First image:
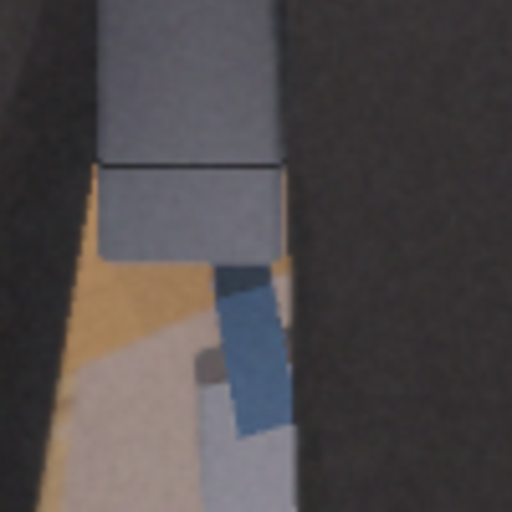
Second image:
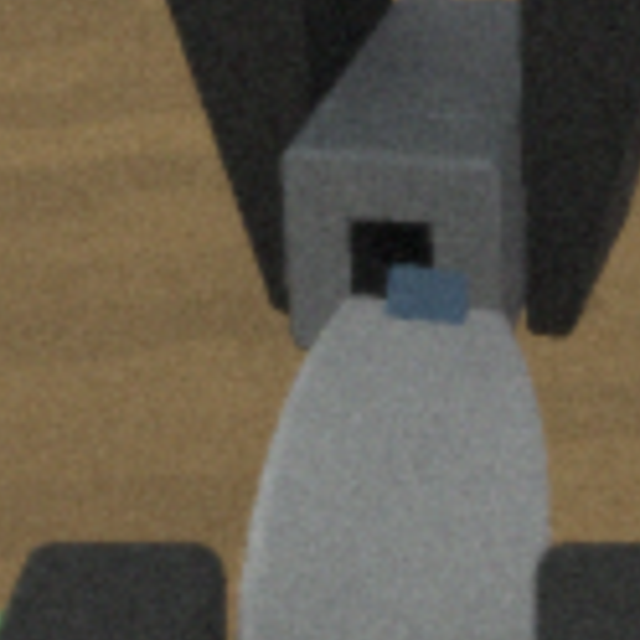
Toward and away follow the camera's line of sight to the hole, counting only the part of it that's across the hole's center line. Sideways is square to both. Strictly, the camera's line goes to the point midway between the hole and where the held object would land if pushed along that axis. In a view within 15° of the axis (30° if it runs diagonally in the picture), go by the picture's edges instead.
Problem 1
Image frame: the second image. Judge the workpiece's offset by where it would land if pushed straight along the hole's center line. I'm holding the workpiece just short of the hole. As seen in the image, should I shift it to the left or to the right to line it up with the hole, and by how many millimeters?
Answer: To the left, 2.4 mm

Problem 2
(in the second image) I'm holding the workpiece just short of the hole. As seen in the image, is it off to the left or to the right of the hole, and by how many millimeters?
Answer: To the right, 2.4 mm

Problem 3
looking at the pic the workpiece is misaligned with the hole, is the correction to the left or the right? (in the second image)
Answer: to the left

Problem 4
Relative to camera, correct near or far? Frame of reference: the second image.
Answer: Far

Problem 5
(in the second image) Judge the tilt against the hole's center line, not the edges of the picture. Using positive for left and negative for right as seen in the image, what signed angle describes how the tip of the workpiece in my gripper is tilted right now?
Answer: 6°

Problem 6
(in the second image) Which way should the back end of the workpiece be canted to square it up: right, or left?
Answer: It should be canted left.

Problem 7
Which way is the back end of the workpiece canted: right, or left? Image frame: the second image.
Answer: It's canted right.

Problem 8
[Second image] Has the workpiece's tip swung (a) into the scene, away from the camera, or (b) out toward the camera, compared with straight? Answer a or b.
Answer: a

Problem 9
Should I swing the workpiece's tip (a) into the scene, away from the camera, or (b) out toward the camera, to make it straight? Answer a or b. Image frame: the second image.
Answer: b

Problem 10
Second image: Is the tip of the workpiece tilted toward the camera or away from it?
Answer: away
